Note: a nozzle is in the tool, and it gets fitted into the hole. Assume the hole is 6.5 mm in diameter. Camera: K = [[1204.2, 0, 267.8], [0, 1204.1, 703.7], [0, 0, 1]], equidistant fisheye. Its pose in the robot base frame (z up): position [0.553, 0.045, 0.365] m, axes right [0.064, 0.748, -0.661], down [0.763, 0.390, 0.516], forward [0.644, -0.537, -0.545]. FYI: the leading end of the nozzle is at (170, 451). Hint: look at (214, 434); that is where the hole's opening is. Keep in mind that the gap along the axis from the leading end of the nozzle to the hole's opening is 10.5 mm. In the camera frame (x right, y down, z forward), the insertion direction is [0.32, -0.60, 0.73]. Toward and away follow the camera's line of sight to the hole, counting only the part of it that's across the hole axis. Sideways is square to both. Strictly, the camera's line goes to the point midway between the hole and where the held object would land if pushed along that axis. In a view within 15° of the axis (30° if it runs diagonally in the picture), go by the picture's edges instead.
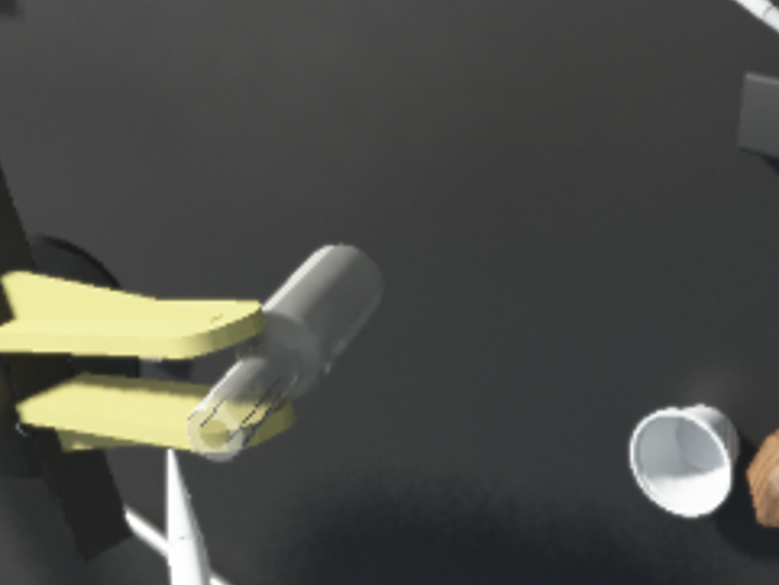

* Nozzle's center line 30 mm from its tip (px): (185, 538)
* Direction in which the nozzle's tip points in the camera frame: [-0.15, -0.65, 0.75]
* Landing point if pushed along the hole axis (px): (191, 427)
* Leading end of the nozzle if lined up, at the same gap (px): (194, 458)
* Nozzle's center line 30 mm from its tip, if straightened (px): (102, 531)
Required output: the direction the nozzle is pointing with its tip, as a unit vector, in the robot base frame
[-0.02, -0.76, -0.65]
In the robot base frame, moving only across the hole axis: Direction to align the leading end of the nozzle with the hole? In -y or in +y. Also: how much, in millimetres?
+y, 4.4 mm
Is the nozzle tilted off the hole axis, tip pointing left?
Yes
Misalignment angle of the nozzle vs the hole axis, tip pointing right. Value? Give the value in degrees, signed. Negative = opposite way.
-22
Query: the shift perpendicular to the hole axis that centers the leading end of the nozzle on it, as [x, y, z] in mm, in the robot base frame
[1.0, 4.4, -1.8]
